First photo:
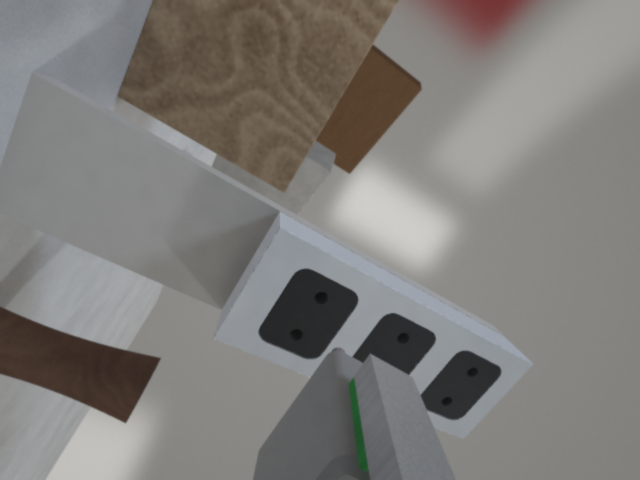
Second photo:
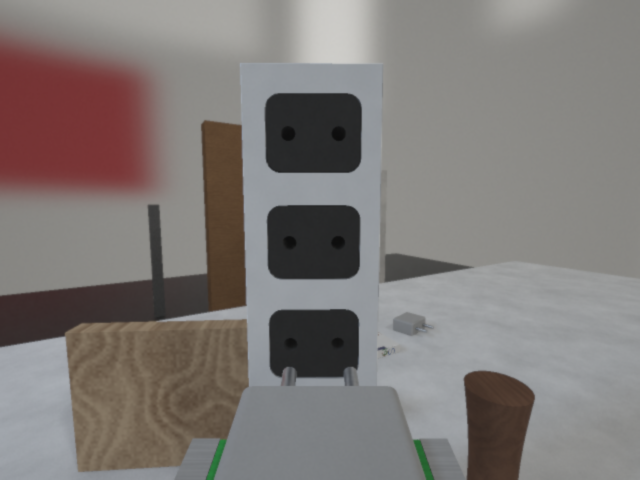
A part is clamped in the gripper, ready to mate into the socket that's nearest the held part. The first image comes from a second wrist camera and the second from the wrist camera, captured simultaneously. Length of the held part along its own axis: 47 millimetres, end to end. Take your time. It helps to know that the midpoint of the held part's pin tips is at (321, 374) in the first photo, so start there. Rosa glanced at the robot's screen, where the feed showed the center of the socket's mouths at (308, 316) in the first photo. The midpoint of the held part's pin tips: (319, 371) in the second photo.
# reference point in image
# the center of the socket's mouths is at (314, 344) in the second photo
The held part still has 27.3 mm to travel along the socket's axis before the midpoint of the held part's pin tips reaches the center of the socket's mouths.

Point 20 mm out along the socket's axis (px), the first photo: (313, 350)
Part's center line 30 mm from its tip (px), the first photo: (322, 464)
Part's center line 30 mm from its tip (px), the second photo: (319, 461)
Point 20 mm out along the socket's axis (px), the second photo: (313, 370)
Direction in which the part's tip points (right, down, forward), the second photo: [0.00, -0.25, 0.97]
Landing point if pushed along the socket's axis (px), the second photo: (319, 335)
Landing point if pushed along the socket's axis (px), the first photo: (313, 324)
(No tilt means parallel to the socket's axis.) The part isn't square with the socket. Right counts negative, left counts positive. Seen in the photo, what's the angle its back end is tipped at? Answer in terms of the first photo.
6°
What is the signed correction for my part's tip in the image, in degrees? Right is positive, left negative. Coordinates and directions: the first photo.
-6°
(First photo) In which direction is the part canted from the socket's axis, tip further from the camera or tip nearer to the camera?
Further
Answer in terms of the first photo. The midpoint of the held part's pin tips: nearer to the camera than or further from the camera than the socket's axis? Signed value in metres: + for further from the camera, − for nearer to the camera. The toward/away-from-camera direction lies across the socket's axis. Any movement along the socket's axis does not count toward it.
0.004
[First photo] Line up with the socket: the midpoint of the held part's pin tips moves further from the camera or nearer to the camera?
Nearer
